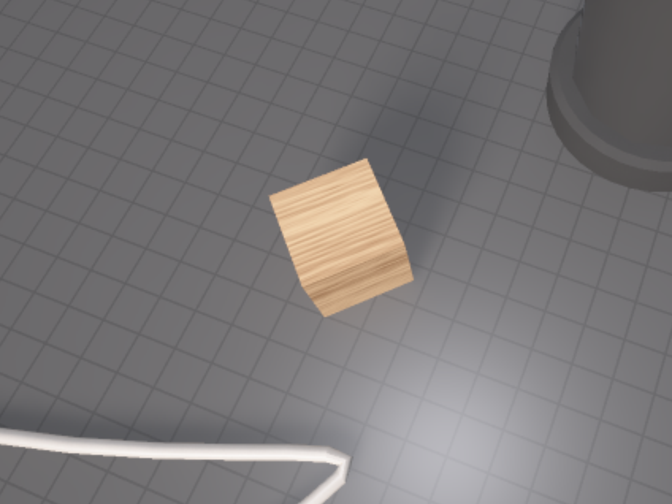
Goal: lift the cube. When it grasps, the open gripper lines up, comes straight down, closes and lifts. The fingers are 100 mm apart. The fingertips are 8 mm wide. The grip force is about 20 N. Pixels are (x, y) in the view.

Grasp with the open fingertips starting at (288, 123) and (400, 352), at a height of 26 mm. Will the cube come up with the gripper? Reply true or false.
true
